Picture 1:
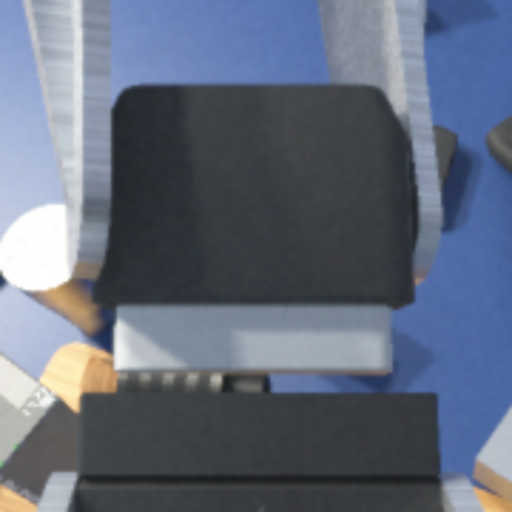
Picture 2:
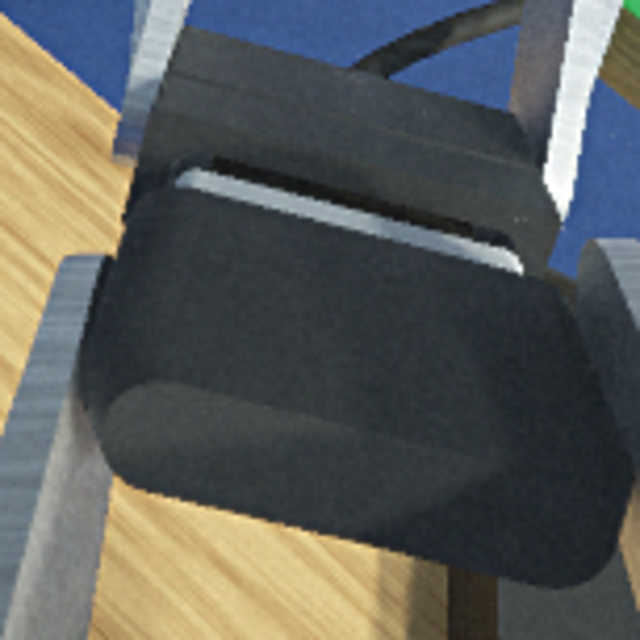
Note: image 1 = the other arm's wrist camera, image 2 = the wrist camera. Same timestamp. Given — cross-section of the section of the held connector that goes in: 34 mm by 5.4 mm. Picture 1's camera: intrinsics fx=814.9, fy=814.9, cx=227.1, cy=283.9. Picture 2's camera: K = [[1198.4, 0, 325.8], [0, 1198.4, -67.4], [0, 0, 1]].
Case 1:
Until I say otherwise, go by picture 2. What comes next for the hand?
It's lined up and straight, so push it straight in.

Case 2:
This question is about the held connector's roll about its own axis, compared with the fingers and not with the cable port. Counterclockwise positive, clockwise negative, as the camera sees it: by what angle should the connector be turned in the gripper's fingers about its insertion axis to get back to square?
17°

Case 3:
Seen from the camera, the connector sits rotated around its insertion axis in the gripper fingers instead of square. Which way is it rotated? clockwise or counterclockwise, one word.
clockwise
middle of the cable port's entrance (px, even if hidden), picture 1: x=256, y=396
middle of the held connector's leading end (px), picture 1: x=253, y=372
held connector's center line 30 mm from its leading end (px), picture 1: x=252, y=141
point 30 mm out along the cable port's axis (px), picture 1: x=254, y=163
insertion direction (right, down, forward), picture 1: [0.00, 0.98, -0.20]
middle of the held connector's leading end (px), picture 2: x=346, y=234
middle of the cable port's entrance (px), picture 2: x=342, y=220
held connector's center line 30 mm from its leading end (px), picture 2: x=359, y=430
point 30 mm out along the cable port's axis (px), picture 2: x=352, y=406
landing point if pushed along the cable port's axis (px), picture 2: x=346, y=220
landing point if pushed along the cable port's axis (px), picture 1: x=253, y=396
